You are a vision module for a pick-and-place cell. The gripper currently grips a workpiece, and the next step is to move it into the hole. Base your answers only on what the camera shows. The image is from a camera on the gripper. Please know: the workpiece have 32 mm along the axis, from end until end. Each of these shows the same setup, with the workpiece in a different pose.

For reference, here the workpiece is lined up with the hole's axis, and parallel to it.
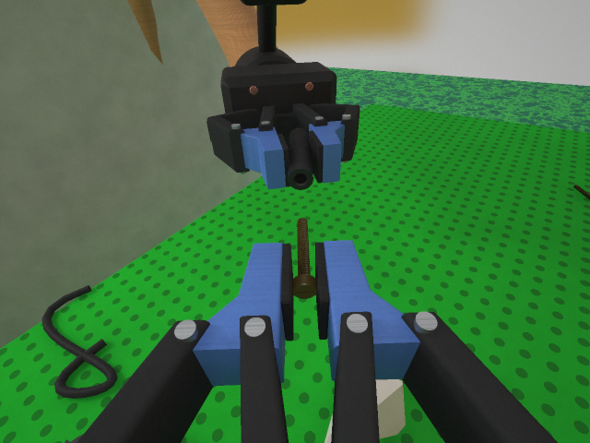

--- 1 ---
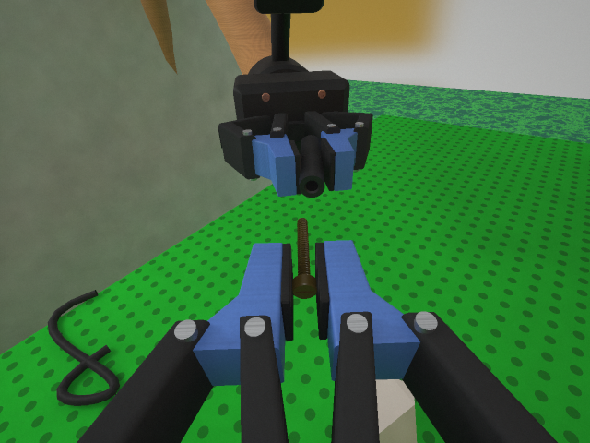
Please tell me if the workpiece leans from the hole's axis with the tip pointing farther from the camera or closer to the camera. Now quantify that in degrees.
2 degrees closer
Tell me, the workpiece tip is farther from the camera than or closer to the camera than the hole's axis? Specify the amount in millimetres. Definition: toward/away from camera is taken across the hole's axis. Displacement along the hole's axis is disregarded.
0 mm
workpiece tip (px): [302, 221]
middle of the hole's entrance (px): [312, 187]

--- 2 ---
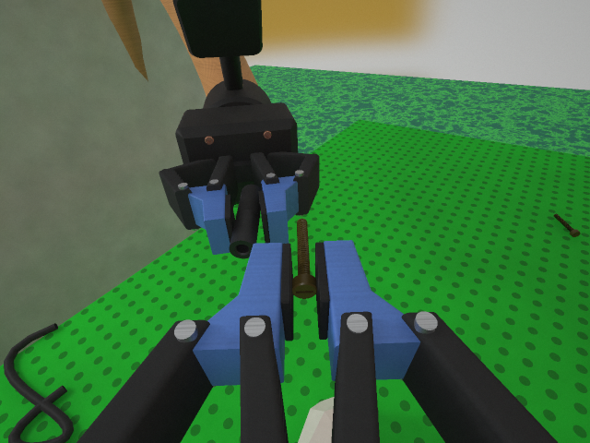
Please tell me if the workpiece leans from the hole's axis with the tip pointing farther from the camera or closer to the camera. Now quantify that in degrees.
1 degree farther
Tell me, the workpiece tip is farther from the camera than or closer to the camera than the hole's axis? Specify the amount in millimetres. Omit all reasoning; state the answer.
23 mm closer
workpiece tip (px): [302, 222]
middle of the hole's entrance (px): [242, 249]

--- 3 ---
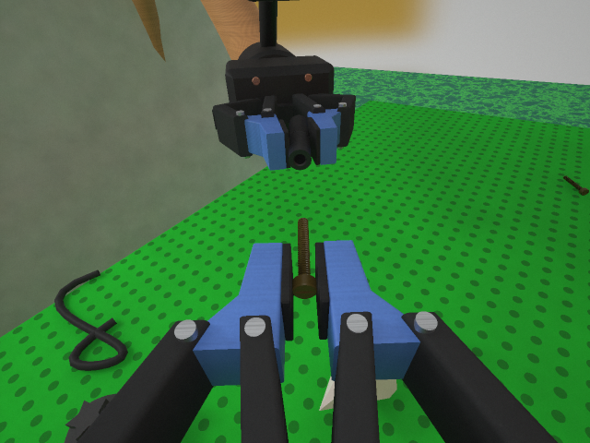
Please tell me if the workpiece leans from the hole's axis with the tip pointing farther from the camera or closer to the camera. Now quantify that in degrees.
0 degrees
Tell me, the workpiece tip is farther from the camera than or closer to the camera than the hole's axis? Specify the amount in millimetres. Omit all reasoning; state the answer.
0 mm
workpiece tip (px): [303, 221]
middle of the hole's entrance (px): [299, 160]

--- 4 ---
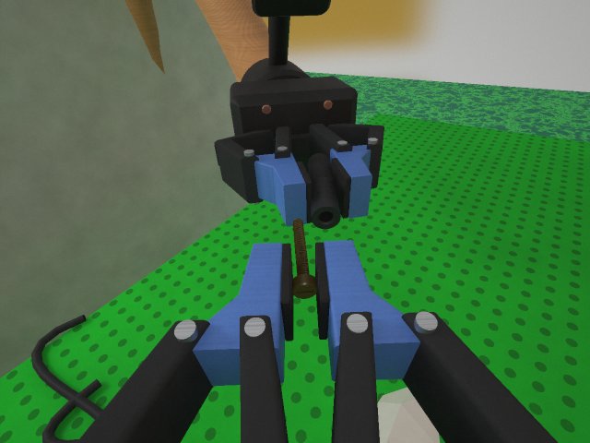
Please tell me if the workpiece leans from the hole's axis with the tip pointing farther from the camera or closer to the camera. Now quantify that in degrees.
0 degrees
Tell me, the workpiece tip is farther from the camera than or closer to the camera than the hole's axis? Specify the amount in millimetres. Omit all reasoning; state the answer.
1 mm closer
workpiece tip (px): [297, 222]
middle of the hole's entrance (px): [326, 218]

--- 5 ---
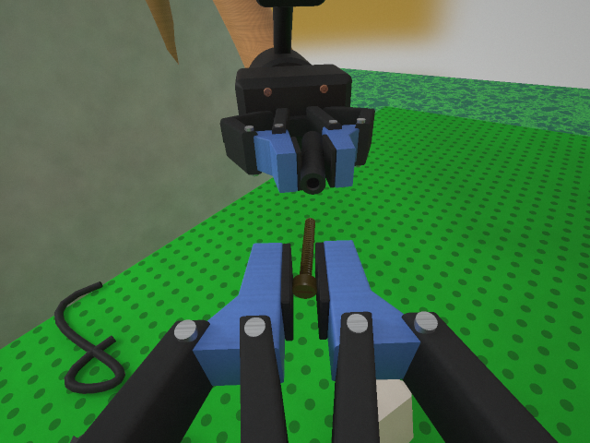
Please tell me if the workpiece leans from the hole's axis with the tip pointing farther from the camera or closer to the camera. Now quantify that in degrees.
0 degrees
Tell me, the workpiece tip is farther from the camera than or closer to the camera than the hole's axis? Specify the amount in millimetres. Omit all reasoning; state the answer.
0 mm
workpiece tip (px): [310, 221]
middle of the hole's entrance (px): [313, 184]

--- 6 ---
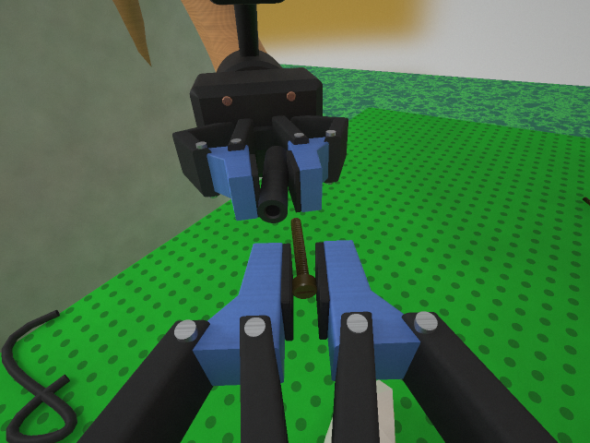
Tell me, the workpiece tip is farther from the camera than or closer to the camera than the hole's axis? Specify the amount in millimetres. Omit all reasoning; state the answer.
2 mm farther
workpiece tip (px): [295, 221]
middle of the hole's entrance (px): [272, 212]

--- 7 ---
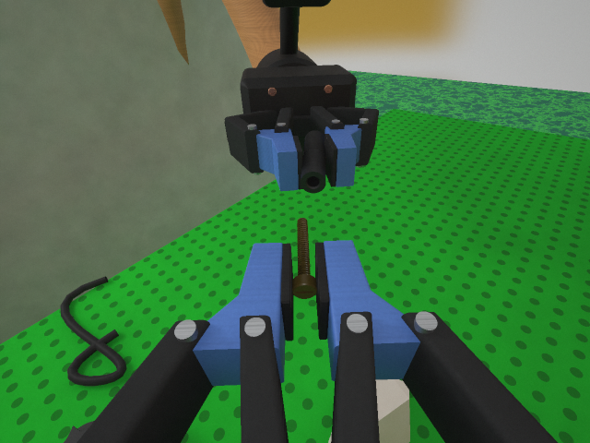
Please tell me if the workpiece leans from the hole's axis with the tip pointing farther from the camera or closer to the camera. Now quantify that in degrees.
0 degrees
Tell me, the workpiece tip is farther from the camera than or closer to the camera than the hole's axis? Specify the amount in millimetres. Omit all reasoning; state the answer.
0 mm
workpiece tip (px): [302, 221]
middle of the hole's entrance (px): [313, 182]
